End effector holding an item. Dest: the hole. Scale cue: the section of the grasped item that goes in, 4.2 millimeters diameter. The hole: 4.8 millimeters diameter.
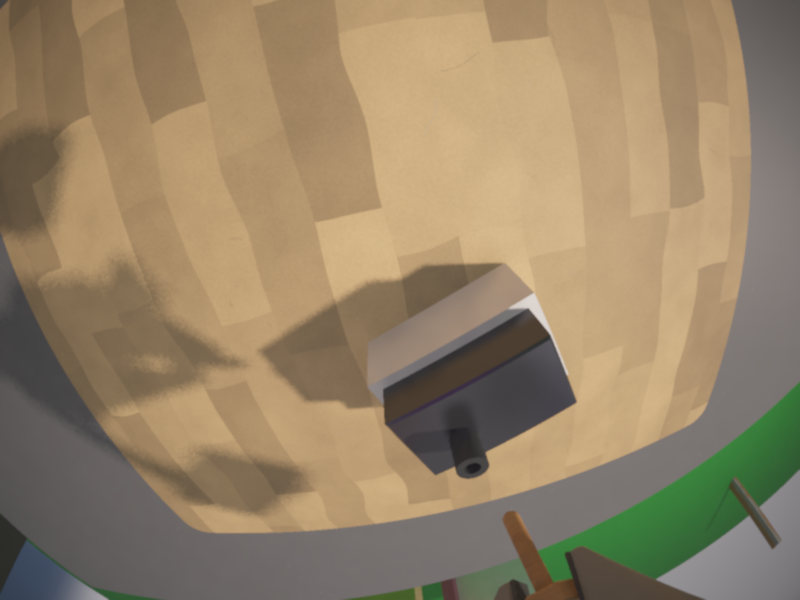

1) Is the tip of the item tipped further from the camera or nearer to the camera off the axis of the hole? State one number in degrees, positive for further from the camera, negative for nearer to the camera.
0.6

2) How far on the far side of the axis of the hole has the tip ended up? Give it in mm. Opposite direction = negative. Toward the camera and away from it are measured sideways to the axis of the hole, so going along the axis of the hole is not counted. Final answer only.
-1

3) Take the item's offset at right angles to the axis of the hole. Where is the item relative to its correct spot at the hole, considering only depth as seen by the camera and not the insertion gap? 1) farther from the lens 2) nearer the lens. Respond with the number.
2

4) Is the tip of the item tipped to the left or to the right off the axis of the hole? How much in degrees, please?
6.6 degrees left

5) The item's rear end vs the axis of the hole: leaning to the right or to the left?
Right
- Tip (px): [508, 512]
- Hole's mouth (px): [472, 468]
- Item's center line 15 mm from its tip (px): [532, 563]
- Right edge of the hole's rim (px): [481, 465]
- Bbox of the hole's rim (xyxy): [464, 463, 481, 473]
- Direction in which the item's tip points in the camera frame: [-0.18, -0.38, 0.91]

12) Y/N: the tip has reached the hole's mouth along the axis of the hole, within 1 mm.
No
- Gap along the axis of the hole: 18 mm
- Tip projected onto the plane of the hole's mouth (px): [490, 459]
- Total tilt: 6.6 degrees
